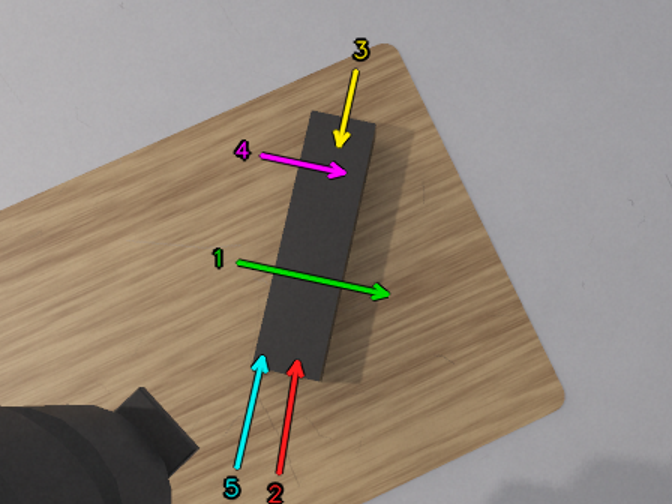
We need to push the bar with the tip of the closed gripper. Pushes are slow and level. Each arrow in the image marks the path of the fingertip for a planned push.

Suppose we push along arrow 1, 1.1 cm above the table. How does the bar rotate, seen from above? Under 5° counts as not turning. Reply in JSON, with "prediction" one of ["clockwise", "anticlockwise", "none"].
{"prediction": "anticlockwise"}
